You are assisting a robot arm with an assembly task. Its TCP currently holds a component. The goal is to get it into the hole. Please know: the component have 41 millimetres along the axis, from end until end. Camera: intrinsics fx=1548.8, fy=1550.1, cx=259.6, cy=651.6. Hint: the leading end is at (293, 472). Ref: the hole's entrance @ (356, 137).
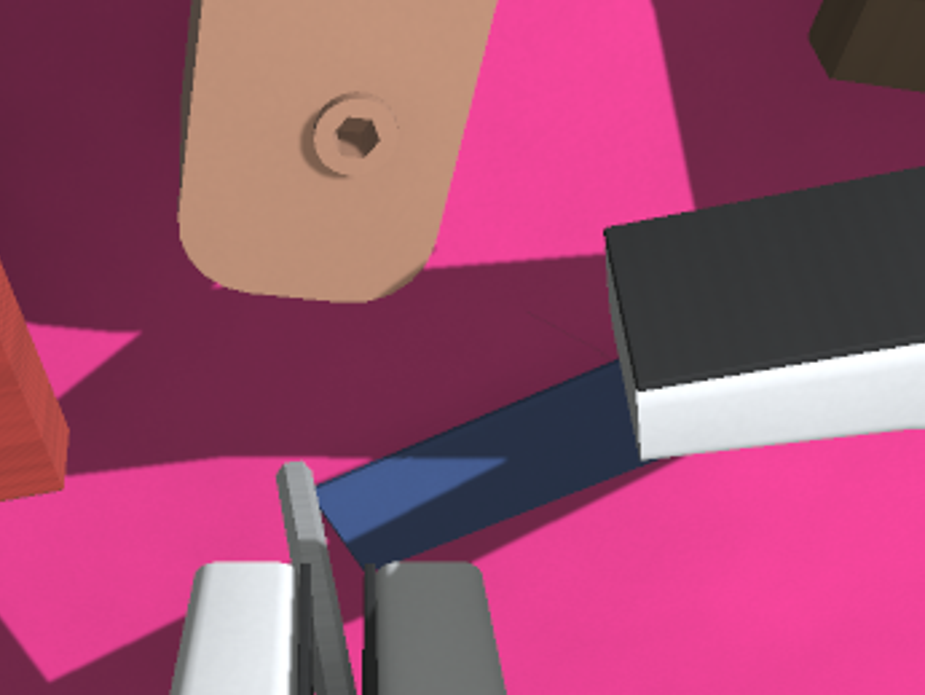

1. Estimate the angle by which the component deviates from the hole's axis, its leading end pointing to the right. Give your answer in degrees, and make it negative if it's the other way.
-5
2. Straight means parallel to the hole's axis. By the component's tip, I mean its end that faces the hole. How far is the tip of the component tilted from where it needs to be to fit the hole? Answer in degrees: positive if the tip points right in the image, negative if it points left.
-5°
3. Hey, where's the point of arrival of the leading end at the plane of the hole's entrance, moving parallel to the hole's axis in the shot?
(290, 414)
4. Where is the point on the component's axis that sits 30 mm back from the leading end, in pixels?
(333, 684)
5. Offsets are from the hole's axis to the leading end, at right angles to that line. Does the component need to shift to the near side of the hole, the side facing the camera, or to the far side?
near
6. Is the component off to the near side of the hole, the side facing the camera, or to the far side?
far
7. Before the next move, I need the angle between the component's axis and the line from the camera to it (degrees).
43 degrees
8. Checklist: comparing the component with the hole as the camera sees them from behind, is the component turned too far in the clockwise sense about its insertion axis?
No
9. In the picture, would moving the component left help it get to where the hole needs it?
No
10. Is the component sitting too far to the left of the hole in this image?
Yes
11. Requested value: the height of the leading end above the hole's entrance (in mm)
9.6 mm
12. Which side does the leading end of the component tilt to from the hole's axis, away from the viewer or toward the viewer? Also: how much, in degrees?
Toward, 1 degree
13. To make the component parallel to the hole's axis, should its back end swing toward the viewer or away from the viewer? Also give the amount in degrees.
Toward, 1 degree
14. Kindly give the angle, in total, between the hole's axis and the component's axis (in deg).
5 degrees
